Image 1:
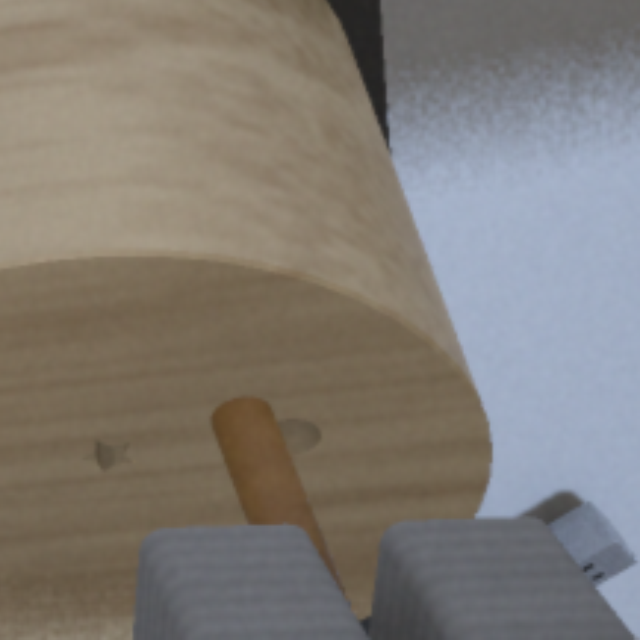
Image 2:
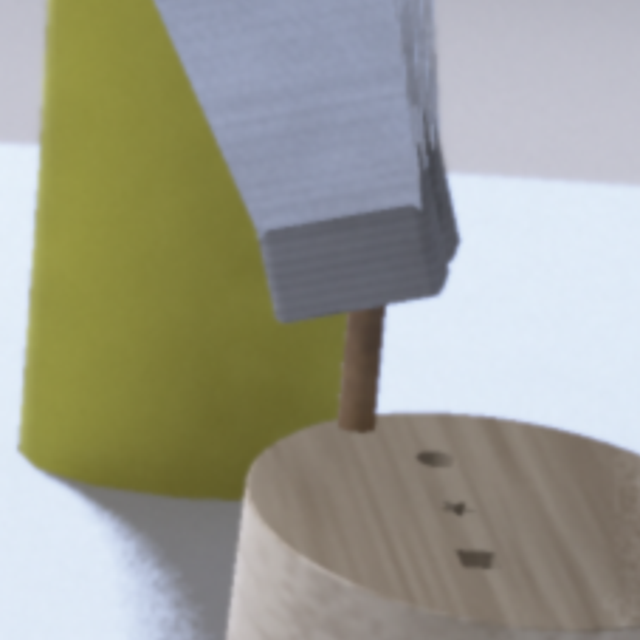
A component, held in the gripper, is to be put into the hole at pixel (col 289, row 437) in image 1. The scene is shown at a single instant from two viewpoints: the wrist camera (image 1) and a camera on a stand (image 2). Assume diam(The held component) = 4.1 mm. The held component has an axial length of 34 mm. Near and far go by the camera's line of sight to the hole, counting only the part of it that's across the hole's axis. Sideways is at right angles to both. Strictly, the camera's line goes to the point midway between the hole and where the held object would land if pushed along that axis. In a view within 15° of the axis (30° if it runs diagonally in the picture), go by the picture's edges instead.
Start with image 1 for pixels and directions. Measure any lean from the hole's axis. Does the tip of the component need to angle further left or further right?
Further right
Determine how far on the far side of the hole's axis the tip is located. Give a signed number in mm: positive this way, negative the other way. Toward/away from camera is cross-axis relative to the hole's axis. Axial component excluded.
-10.4
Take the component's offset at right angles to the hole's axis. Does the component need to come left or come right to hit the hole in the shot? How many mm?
Right, 2.8 mm
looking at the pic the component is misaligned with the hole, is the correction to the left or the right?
to the right
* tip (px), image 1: (241, 416)
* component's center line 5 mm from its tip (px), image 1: (266, 480)
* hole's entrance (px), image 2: (436, 459)
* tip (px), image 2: (356, 426)
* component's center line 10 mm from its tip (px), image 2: (364, 339)
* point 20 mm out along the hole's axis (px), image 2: (459, 292)
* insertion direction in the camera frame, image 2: [-0.10, 0.95, 0.29]
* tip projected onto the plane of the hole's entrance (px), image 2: (351, 466)
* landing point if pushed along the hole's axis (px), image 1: (226, 357)
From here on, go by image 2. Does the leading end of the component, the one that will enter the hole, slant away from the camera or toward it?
toward
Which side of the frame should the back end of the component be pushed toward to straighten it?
Right
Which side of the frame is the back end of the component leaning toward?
Left
